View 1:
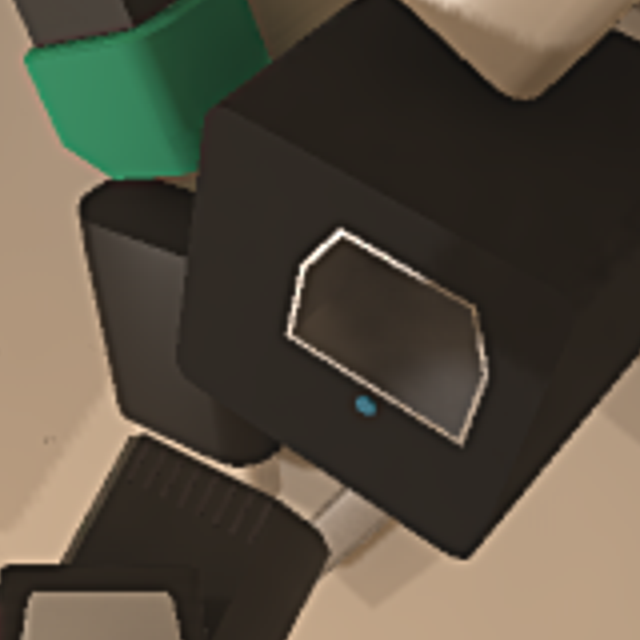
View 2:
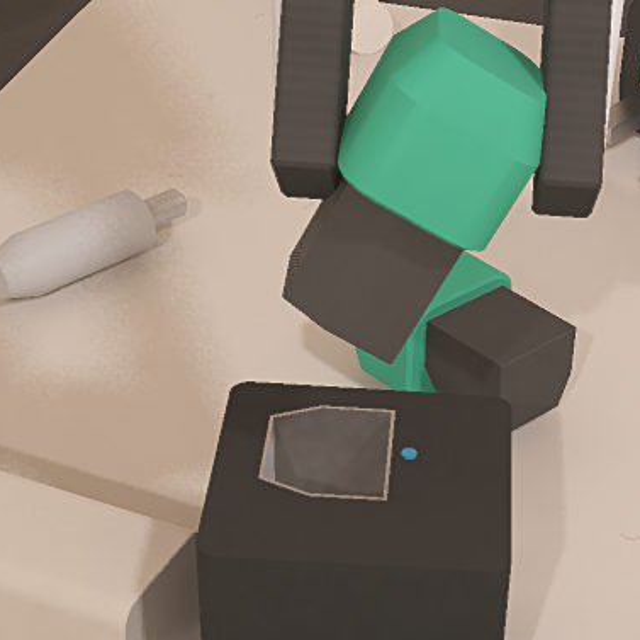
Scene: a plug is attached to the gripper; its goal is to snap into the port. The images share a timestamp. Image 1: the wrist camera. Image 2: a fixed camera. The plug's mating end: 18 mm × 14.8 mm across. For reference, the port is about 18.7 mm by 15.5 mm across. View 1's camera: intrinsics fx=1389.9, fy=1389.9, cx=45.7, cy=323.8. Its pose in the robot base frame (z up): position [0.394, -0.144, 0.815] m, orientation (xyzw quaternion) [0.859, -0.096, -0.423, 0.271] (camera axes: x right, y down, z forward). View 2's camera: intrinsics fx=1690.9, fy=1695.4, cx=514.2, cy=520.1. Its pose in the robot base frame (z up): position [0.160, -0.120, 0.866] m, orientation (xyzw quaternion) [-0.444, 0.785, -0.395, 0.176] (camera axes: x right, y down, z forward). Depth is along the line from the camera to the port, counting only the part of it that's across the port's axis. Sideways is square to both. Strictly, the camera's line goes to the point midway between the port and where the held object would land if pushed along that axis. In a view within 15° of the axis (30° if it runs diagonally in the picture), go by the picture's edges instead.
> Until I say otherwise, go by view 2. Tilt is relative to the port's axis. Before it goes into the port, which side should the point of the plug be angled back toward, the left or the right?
It should be angled back toward the right.
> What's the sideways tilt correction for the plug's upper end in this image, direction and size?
Left, 28°
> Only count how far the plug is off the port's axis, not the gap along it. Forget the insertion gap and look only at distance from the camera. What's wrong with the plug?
Too close to the camera.
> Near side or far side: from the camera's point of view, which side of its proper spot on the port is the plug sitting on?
Near side
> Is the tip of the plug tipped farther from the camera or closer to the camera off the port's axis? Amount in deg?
7 degrees closer
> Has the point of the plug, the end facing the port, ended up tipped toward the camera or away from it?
Toward the camera
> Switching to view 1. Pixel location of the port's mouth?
x=388, y=330
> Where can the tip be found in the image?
x=226, y=485
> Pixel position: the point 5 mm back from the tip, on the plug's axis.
x=198, y=539
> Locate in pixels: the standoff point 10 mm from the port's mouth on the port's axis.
x=324, y=394
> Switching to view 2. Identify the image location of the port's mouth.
x=327, y=450
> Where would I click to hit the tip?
x=339, y=306
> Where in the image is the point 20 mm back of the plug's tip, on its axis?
x=421, y=169
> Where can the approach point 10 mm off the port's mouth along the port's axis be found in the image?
x=328, y=386
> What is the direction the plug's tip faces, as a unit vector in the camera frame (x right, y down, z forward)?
[-0.52, 0.74, 0.41]
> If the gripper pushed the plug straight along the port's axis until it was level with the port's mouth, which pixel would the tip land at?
x=337, y=454
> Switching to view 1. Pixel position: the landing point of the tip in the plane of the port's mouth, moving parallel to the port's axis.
x=378, y=335
